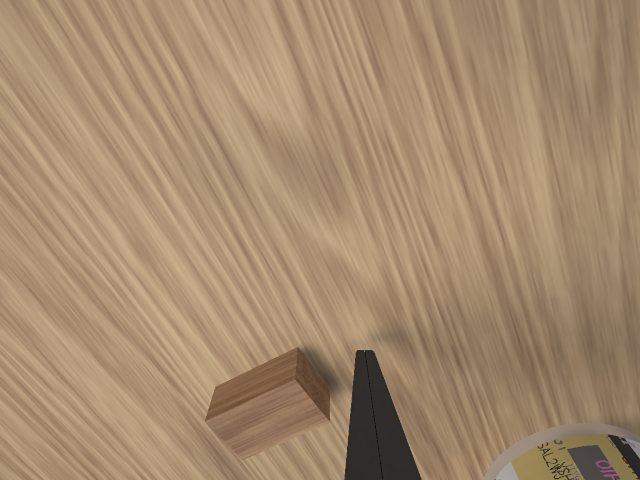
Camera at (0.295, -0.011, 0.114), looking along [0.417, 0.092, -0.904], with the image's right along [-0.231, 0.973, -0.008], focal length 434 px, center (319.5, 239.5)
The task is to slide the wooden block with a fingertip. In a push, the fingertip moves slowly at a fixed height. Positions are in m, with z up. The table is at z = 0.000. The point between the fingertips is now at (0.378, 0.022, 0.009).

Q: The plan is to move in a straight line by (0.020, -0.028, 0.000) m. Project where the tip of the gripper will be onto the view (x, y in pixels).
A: (262, 385)

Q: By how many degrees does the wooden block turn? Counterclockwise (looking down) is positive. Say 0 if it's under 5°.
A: 28

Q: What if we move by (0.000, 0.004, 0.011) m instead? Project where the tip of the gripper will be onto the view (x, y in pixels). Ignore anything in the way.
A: (381, 382)

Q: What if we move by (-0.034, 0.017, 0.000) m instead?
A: (458, 272)

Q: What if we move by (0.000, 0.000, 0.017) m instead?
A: (369, 395)
